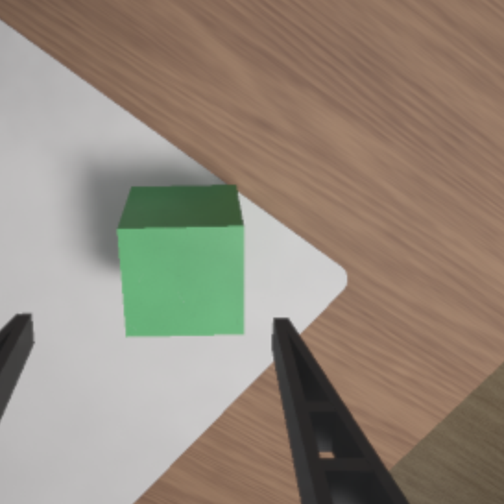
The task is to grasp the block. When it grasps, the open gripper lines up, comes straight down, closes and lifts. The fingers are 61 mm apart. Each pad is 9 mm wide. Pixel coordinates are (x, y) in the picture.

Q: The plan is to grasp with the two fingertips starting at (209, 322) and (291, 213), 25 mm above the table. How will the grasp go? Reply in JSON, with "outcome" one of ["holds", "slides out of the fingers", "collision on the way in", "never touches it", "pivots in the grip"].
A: {"outcome": "slides out of the fingers"}
